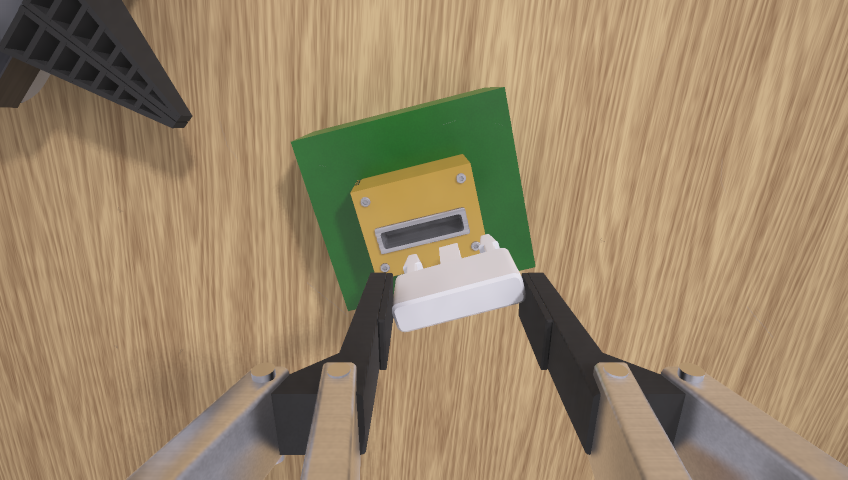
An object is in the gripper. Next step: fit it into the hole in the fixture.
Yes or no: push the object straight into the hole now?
No. Turn the object 3° clockwise, as seen from its rear end. Move the object 10.2 mm left and 2.0 mm closer to the camera. Then push it straight in.
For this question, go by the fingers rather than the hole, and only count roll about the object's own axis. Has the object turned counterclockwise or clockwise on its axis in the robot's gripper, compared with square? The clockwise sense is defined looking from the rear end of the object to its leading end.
Counterclockwise
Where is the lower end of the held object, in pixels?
(450, 253)
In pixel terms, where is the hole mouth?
(422, 231)
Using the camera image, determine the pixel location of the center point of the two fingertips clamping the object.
(456, 294)
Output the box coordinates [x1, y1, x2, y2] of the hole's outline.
[379, 213, 464, 249]
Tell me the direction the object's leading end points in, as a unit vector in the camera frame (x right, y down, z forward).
[0.00, -0.34, 0.94]
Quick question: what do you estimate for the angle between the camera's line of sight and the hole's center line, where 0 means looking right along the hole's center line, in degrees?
18°
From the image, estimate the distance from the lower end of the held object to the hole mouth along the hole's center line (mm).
27.4 mm
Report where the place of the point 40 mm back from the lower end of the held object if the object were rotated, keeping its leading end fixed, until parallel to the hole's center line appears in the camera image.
(462, 298)
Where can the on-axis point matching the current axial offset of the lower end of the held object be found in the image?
(424, 253)
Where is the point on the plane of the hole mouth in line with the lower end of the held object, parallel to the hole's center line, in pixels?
(445, 232)
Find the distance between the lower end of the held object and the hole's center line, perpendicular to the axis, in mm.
10.4 mm
